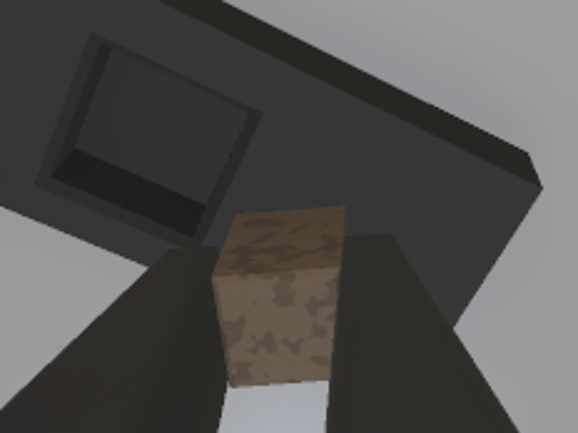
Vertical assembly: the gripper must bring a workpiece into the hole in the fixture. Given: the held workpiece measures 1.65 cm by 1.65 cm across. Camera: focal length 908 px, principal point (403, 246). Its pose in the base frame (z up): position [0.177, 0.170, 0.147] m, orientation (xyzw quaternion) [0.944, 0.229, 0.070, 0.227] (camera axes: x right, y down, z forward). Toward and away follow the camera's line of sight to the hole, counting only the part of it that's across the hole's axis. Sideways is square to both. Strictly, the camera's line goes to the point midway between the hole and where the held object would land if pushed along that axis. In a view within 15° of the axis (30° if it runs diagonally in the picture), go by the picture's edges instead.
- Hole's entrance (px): (147, 149)
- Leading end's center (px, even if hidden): (297, 257)
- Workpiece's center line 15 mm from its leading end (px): (289, 300)
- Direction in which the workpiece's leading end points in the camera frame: [-0.03, -0.39, 0.92]
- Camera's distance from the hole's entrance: 14.6 cm
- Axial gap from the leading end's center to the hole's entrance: 7.4 mm
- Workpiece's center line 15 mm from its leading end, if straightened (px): (289, 308)
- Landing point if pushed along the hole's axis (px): (300, 236)

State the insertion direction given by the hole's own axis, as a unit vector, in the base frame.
[0.00, 0.00, -1.00]

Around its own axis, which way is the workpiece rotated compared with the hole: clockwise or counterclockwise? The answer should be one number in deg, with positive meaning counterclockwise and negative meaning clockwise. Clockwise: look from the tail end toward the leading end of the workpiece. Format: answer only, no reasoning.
+32

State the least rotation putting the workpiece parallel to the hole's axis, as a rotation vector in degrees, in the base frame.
[4, 2, 0]

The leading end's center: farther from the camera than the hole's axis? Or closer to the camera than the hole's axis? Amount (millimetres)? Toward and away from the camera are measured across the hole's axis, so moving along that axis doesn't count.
5.4 mm farther

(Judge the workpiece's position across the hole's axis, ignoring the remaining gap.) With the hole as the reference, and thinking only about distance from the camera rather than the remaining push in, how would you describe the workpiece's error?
Further from the camera than the target

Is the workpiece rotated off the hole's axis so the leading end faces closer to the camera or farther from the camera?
Farther

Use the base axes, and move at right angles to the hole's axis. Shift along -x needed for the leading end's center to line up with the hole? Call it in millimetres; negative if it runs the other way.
+27.2

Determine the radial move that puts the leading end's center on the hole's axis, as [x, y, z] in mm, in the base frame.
[-27.2, 2.9, 0.0]

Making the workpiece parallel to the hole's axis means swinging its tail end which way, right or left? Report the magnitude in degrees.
2 degrees right
